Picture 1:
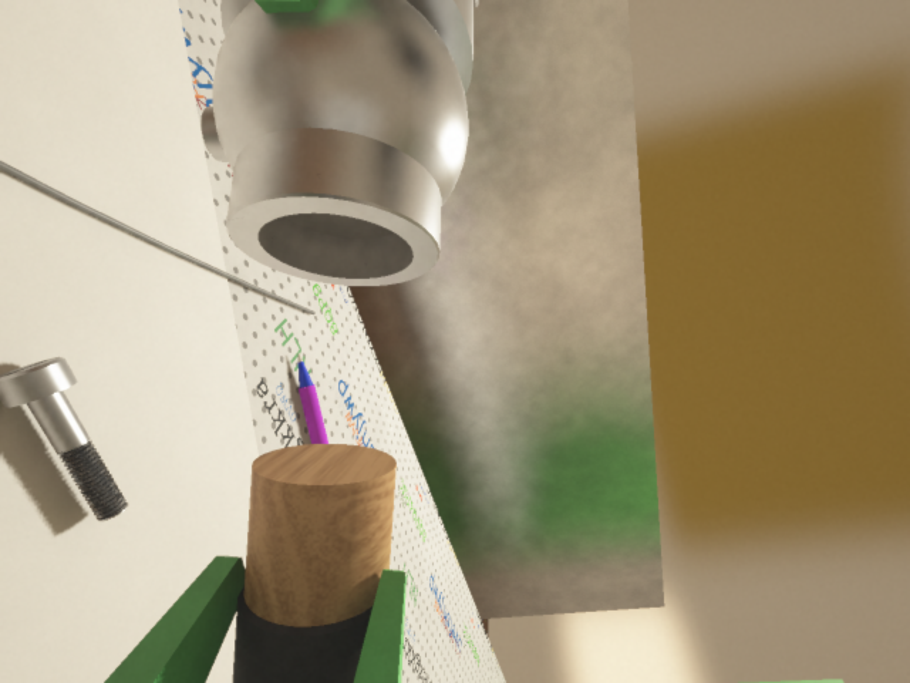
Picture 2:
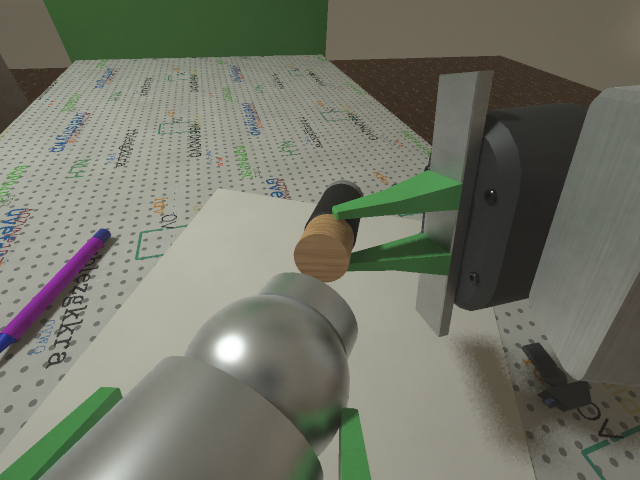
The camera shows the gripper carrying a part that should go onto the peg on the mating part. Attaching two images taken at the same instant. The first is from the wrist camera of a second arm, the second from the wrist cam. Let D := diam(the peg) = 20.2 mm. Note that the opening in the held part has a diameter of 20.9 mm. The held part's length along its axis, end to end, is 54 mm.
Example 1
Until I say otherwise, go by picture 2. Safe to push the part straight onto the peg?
Not yet. Swing the part's tail end 11.5 degrees right and 7.7 degrees to the near side, pivoting on its leading end. Shift the part 2 mm left and 1 mm to the far side. Then slide it straight on.
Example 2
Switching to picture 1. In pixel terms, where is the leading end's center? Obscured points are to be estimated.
(338, 251)
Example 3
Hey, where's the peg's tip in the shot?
(327, 461)
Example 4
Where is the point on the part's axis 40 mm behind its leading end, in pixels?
(357, 20)
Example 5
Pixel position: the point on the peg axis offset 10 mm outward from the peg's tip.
(331, 393)
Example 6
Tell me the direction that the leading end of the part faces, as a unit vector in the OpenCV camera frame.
[-0.02, 0.98, -0.22]
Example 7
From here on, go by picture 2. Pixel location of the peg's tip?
(321, 259)
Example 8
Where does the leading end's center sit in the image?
(307, 315)
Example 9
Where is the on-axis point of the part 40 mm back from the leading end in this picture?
(200, 477)
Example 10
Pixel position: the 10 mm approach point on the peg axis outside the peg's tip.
(315, 274)
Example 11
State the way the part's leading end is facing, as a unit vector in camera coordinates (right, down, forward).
[0.42, -0.49, 0.77]
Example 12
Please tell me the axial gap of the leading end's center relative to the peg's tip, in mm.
30 mm
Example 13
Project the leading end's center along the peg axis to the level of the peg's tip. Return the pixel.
(327, 258)
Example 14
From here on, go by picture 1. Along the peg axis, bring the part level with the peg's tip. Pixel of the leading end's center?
(325, 466)
